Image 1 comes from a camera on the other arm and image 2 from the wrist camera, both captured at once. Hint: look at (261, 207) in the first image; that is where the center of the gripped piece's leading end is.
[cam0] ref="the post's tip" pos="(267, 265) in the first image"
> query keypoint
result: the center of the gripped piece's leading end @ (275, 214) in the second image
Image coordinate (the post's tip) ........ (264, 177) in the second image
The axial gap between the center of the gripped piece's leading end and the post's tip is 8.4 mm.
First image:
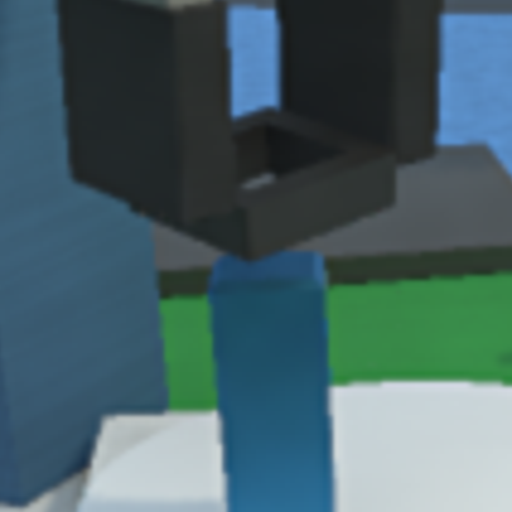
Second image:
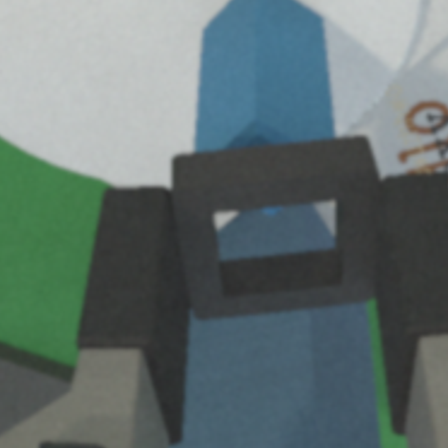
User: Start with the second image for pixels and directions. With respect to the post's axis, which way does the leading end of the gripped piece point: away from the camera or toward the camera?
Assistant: away

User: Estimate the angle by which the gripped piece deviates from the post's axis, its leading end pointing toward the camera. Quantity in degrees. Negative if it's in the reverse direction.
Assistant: -6

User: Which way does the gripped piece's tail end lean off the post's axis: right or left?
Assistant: right

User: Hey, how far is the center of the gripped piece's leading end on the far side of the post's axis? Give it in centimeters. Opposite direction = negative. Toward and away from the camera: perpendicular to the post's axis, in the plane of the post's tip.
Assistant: -0.15

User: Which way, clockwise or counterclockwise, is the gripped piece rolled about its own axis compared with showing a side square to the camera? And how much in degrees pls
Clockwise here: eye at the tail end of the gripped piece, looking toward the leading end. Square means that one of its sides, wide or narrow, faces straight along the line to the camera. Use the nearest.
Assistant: 3° clockwise
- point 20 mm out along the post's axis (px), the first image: (256, 115)
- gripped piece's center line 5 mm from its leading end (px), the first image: (259, 171)
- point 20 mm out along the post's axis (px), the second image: (266, 288)
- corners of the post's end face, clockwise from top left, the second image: (203, 182), (257, 134), (326, 171), (271, 215)
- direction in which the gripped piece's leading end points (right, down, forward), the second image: [-0.09, -0.52, 0.85]
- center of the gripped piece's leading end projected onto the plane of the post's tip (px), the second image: (274, 170)
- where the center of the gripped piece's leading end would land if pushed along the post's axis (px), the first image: (265, 269)

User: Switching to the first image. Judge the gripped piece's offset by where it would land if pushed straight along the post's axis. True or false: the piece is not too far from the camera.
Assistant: True

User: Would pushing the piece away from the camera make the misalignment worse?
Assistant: No
